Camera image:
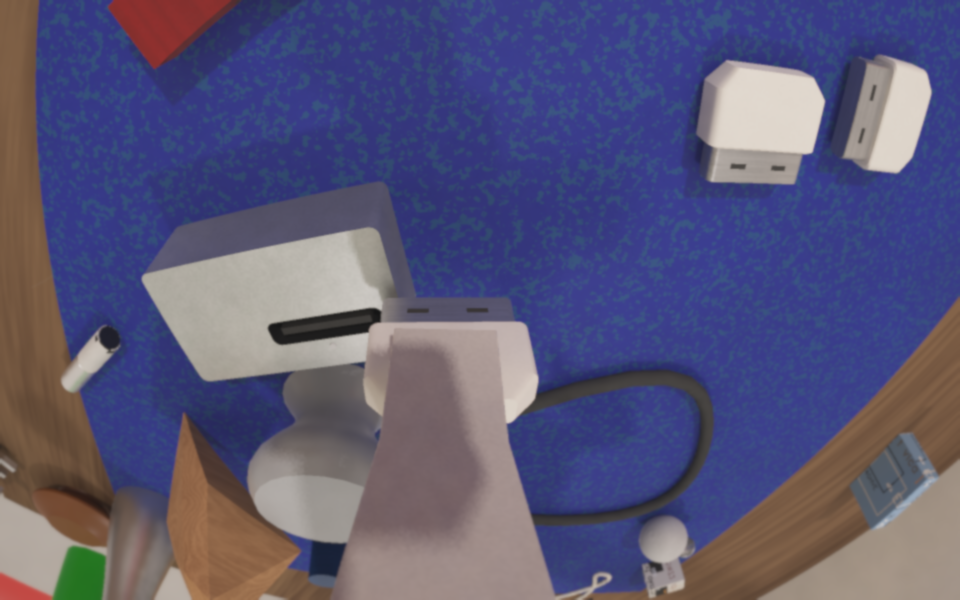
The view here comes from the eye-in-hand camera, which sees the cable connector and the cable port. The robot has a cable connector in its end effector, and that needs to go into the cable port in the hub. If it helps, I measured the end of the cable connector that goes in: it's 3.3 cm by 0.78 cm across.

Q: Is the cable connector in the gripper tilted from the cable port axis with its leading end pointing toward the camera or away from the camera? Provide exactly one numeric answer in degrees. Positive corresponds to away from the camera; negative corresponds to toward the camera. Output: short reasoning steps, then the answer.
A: If it were straight, the cable connector would be seen about 39° from end-on
It's seen about 40° from end-on
Its back end leans 40 - 39 = 1° away from the camera, so its leading end points toward the camera
Answer: -1
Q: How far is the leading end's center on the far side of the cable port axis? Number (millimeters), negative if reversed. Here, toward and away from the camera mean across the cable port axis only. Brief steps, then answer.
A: Leading end at [446, 308], cable port at [325, 327]
Gap along the axis ≈ 2.6 mm
Pushed straight in, it lands at [446, 302]
Its miss has a component of 38.1 px toward the camera
Scale that way ≈ 2.87 px/mm
Offset = 38.1 / 2.87 = 13.3 mm
Answer: -13.3
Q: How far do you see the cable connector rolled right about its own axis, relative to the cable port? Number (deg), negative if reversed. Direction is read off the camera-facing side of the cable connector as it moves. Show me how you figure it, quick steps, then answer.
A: Across its leading end, its midline runs from [382, 309] to [510, 308]
Matched to the cable port, that would run from [384, 318] to [510, 298]
So it's rolled about 11° right
Answer: 11
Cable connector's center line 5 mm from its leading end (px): [447, 321]
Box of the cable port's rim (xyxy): [267, 307, 385, 344]
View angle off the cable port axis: 43 deg
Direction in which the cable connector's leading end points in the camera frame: [-0.08, -0.63, 0.77]
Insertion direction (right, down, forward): [-0.07, -0.62, 0.78]
